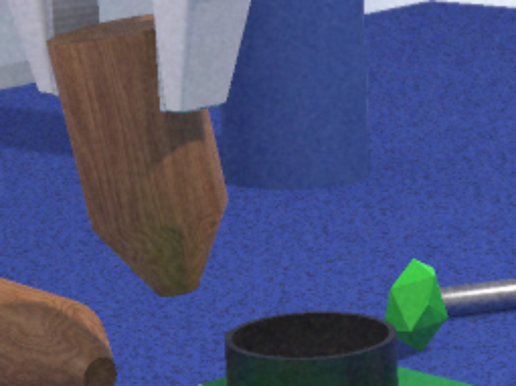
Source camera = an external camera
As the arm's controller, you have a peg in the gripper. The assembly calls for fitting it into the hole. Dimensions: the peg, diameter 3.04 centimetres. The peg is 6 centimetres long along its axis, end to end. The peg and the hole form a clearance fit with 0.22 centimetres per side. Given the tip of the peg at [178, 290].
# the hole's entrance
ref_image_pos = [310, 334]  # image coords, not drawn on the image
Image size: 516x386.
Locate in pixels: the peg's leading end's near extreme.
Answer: [178, 295]
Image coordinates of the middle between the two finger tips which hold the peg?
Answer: [131, 99]
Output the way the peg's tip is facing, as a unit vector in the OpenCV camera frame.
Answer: [0.16, 0.95, 0.28]
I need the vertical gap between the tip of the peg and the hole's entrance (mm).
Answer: 8.6 mm
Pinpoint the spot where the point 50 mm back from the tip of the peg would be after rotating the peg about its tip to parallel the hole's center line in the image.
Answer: [165, 69]
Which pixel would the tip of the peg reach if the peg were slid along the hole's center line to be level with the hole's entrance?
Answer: [180, 327]
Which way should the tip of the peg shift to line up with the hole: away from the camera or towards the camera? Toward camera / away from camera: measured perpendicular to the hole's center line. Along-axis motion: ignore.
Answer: Towards
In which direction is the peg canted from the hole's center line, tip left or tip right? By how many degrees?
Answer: Right, 9 degrees
